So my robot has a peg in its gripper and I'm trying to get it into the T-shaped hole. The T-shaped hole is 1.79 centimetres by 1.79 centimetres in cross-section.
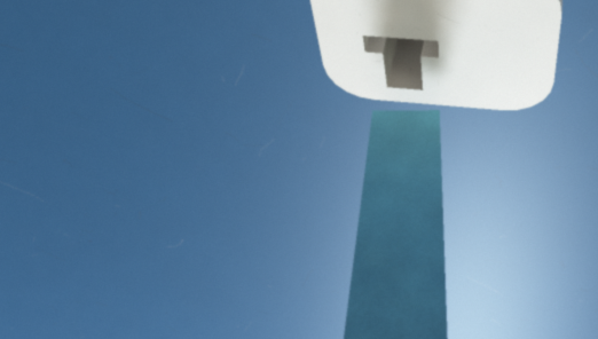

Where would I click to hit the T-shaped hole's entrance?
[402, 64]
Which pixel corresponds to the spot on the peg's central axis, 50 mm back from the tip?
[401, 254]
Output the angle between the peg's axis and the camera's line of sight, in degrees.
27°
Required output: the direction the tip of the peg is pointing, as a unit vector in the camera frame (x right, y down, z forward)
[0.01, -0.47, 0.88]
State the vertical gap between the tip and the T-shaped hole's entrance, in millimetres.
8.7 mm
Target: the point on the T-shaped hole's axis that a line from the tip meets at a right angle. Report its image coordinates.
[396, 91]
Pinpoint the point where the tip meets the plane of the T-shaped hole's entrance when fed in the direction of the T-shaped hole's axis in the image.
[411, 113]
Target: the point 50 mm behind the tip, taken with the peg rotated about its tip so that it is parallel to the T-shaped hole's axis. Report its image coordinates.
[371, 321]
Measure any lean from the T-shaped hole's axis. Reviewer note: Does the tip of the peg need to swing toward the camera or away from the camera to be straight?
The tip needs to swing 27° toward the camera.
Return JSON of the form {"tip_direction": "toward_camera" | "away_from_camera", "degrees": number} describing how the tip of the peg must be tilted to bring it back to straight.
{"tip_direction": "toward_camera", "degrees": 27}
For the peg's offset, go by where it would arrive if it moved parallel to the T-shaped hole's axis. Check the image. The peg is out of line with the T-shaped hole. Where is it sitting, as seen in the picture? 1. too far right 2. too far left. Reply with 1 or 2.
1
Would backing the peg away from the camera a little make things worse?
Yes
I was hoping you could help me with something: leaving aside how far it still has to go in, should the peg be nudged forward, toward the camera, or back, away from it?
forward
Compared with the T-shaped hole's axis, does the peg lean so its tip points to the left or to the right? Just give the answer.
Left
